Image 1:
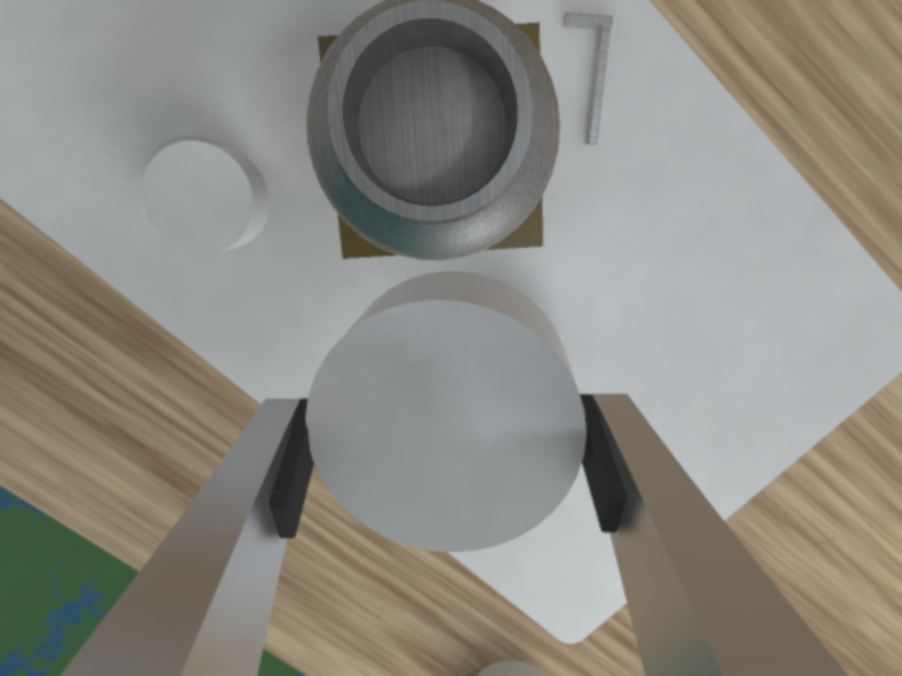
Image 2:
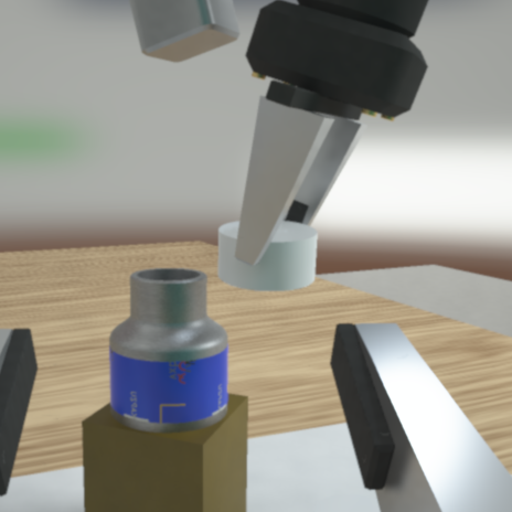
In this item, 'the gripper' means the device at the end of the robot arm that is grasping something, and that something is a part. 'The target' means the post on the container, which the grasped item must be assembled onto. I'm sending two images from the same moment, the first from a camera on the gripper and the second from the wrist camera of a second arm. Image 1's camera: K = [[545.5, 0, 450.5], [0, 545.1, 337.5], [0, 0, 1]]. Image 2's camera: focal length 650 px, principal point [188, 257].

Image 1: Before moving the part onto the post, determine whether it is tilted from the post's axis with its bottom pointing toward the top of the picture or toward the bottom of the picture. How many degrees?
up, 3°
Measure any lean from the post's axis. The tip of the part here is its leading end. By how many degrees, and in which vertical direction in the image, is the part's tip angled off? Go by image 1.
3° up
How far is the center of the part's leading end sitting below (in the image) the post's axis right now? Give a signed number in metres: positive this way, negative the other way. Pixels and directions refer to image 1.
0.0414
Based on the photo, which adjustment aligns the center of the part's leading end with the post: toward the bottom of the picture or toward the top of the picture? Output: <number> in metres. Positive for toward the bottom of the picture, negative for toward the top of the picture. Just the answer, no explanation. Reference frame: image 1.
-0.0414
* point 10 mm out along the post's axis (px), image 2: [168, 250]
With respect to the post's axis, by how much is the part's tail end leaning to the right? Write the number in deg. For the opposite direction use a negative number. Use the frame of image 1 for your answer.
-6
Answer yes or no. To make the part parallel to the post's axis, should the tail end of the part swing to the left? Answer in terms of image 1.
no
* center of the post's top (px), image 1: [430, 116]
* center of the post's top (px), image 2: [168, 274]
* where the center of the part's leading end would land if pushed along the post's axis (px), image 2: [265, 281]
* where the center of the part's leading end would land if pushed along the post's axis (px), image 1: [454, 377]
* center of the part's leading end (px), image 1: [454, 382]
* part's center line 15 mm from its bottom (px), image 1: [445, 423]
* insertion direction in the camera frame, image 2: [0.00, 0.99, 0.16]
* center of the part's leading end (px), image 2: [265, 276]
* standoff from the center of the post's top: 0.0022 m
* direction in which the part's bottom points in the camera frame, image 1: [0.09, -0.31, 0.95]
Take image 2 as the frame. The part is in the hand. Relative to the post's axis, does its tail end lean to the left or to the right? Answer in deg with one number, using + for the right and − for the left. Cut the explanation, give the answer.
1
